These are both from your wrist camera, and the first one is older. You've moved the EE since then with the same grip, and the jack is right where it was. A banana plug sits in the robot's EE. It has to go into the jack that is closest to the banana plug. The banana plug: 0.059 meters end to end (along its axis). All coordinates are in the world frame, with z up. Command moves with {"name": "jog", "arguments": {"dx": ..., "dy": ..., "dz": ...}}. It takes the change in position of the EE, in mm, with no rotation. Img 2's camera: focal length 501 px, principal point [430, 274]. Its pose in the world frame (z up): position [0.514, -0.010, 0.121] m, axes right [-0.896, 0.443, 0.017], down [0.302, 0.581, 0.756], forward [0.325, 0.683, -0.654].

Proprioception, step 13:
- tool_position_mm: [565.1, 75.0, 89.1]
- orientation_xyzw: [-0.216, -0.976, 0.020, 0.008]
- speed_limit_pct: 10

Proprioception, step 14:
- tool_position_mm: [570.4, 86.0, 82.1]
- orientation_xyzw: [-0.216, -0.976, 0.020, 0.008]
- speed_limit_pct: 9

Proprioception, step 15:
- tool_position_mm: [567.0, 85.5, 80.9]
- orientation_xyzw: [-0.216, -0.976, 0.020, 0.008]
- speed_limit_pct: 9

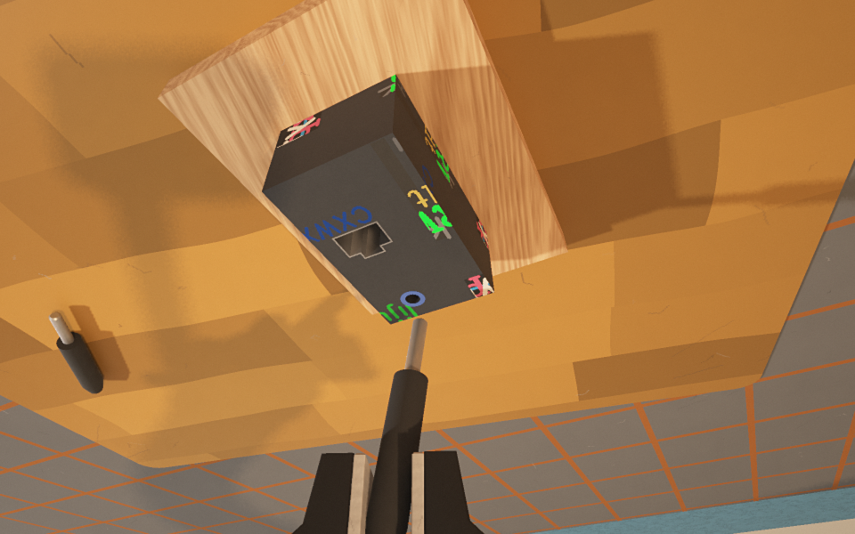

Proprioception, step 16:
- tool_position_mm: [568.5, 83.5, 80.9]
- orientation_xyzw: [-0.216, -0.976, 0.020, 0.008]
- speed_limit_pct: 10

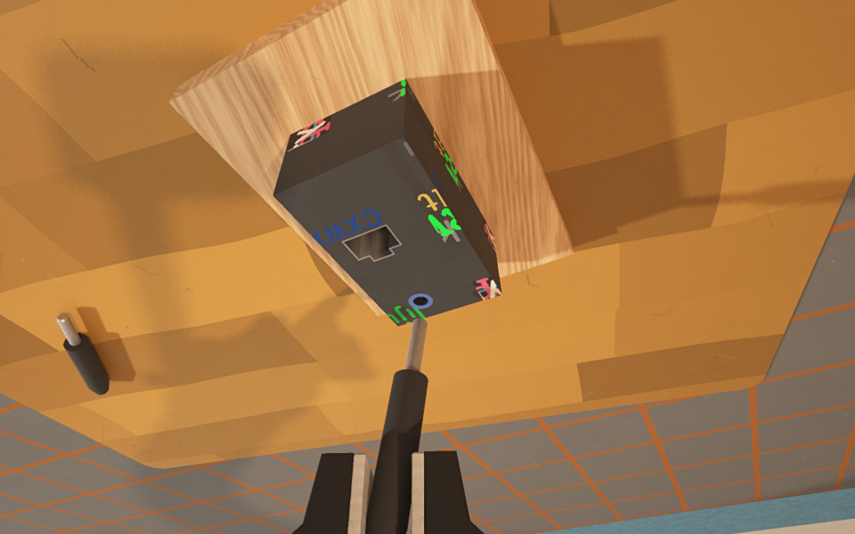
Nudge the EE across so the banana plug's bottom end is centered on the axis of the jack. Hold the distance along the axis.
{"name": "jog", "arguments": {"dx": 0.9, "dy": 2.0, "dz": 0.0}}

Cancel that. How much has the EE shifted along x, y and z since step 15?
[1.5, -2.0, 0.0]

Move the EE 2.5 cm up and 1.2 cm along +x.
{"name": "jog", "arguments": {"dx": 12.0, "dy": 0.0, "dz": 25.0}}
